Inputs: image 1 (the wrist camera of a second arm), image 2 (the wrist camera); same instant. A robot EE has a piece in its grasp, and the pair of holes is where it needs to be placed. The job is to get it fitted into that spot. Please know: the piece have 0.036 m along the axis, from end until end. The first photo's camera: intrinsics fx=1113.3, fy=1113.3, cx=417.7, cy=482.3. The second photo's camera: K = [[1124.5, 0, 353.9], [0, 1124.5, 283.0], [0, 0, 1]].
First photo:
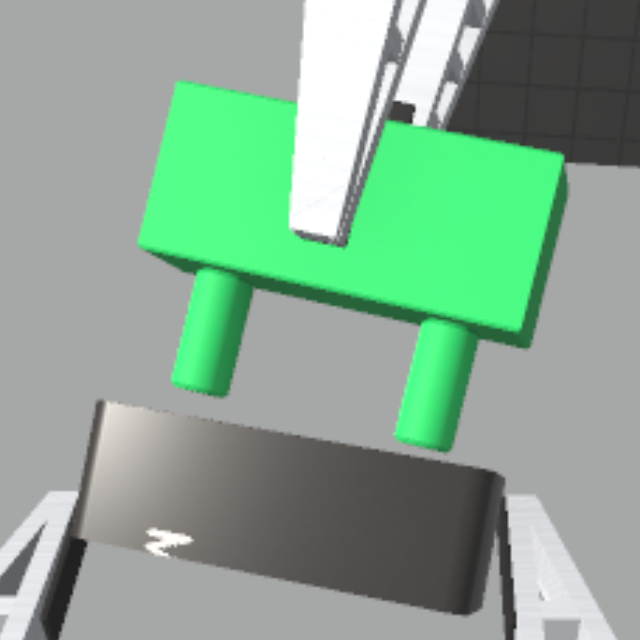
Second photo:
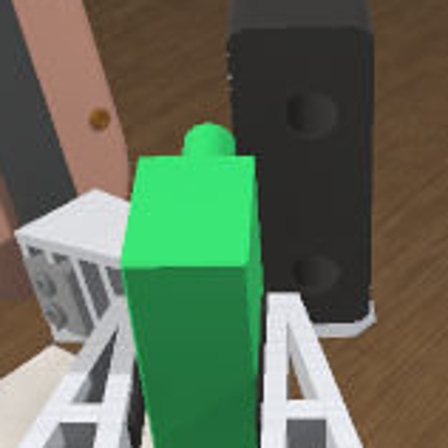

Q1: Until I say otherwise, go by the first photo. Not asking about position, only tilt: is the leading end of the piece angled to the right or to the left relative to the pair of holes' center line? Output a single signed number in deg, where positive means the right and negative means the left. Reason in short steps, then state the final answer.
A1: Leading end at (308, 419)
30 mm back along its center line: (365, 185)
If it were straight, that would be at (352, 184)
The difference has a component of 12.9 px to the right
At about 8.04 px/mm, that's 12.9 / 8.04 = 1.6 mm
Its back end leans asin(1.6 / 30) = 3° that way, so its leading end points to the left
So: -3

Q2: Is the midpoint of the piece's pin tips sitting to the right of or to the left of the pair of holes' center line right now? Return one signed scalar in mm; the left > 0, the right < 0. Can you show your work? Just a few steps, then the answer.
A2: Leading end at (308, 419), pair of holes at (319, 442)
Gap along the axis ≈ 2.1 mm
Pushed straight in, it lands at (305, 435)
Its miss has a component of 15.1 px to the left
Scale that way ≈ 7.64 px/mm
Offset = 15.1 / 7.64 = 2.0 mm
So: 2.0

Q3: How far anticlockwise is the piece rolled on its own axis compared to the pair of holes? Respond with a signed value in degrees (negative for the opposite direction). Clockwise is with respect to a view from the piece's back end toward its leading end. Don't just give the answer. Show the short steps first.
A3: Across its leading end, its midline runs from (173, 386) to (449, 454)
Matched to the pair of holes, that would run from (173, 386) to (449, 454)
So it's rolled about 0°
So: 0

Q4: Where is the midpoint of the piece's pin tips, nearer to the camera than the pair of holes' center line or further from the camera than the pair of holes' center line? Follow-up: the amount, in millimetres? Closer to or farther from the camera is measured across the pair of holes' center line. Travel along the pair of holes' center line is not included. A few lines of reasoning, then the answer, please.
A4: The first photo: leading end at (308, 419), pair of holes at (319, 442)
The second photo: leading end at (218, 221), pair of holes at (312, 199)
Let g be the gap along the axis, d the offset away from the first photo's camera, and s the offset to the right in the first photo
s ≈ -2.0 mm
In the first photo it looks 2.6 mm out along the axis: 1.0 g - 0.04 d = 2.6
In the second photo it looks -14.6 mm across the axis (right is positive): 0.97 d + 0.25 s = -14.6
Solving: g = 2.0 mm, d = -14.5 mm
So: nearer, 14.5 mm

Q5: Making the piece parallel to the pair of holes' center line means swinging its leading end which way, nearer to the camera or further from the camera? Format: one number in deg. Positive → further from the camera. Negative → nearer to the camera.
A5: -3

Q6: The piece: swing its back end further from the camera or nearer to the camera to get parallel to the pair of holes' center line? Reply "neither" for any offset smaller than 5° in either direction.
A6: neither
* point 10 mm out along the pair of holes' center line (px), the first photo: (332, 371)
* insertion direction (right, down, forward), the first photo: [-0.18, 0.98, -0.02]
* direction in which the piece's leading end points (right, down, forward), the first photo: [-0.24, 0.97, 0.02]
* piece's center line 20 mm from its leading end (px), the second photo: (209, 313)
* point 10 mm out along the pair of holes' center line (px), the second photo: (314, 238)
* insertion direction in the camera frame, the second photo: [-0.06, -0.64, 0.77]
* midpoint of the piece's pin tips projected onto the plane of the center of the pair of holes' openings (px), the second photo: (218, 213)
